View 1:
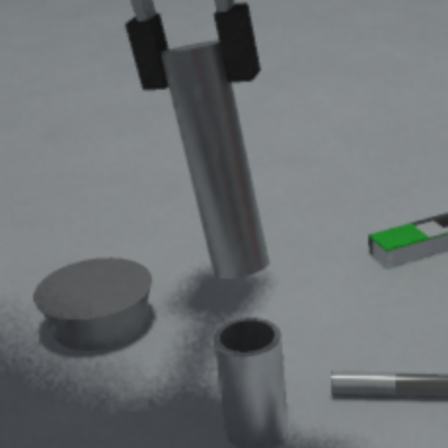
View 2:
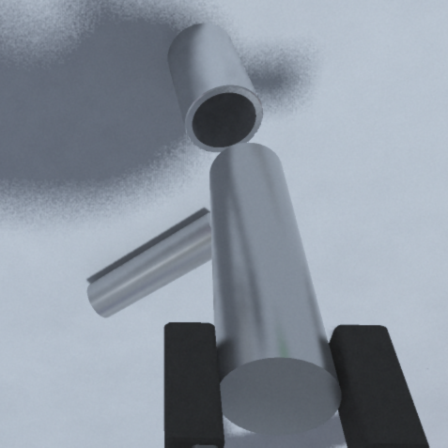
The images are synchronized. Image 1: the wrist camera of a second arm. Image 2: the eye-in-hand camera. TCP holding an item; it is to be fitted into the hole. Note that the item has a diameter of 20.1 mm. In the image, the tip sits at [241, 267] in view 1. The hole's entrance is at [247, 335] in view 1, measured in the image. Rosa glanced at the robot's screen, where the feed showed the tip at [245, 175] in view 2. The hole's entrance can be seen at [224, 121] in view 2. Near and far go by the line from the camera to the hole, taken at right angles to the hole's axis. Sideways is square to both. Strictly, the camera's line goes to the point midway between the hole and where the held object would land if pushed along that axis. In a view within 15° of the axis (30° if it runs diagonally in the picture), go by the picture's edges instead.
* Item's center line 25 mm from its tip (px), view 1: [226, 198]
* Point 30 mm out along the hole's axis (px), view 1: [239, 265]
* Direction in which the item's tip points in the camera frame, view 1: [0.18, 0.90, 0.40]
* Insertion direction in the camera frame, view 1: [0.05, 0.82, 0.57]
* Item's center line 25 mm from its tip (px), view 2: [253, 226]
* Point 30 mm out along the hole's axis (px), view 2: [245, 180]
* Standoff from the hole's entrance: 29 mm
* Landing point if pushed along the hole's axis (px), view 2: [225, 119]
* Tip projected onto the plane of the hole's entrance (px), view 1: [248, 334]
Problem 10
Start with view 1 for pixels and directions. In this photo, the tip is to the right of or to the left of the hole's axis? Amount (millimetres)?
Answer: 1 mm right
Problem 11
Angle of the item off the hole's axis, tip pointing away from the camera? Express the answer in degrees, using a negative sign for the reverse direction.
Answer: -11
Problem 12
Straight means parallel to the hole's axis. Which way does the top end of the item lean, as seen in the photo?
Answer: Left
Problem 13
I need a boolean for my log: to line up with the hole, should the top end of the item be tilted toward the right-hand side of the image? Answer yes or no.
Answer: yes
